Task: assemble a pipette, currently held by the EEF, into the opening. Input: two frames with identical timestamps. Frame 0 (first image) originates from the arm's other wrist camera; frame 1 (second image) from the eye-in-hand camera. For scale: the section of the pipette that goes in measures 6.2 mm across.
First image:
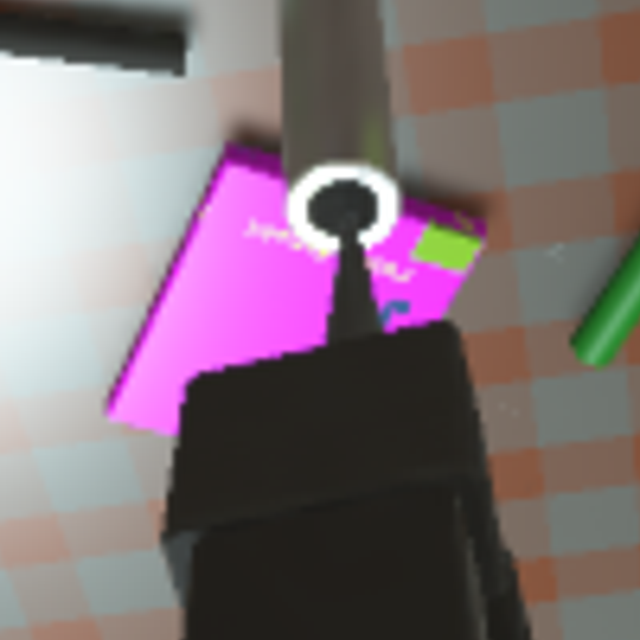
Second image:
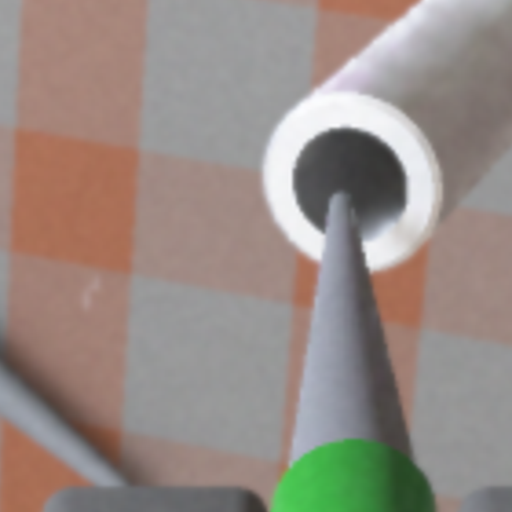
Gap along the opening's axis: 1.5 mm
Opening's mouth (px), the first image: (342, 209)
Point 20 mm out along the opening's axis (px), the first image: (352, 360)
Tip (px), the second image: (341, 202)
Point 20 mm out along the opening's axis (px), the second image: (233, 298)
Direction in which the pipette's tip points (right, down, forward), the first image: [0.00, -0.39, 0.92]
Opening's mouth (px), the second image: (350, 185)
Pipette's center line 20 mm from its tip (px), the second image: (347, 342)
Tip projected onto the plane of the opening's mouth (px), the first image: (349, 208)
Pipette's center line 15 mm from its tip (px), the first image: (352, 282)
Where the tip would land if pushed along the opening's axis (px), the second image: (349, 195)
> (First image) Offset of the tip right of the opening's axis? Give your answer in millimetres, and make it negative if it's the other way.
0.6
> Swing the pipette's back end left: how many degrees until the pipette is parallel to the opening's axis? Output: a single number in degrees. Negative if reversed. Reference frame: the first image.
-1
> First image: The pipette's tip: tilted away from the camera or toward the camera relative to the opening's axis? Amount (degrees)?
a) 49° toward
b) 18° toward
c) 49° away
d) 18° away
d
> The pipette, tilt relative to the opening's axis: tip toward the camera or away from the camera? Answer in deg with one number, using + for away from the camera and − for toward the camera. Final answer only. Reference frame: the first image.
18
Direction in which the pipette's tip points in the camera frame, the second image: [0.00, -0.39, 0.92]
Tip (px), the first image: (350, 218)
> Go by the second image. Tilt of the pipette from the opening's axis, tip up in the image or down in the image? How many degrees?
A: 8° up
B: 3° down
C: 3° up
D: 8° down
C
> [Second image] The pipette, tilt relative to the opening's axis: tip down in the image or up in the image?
Up
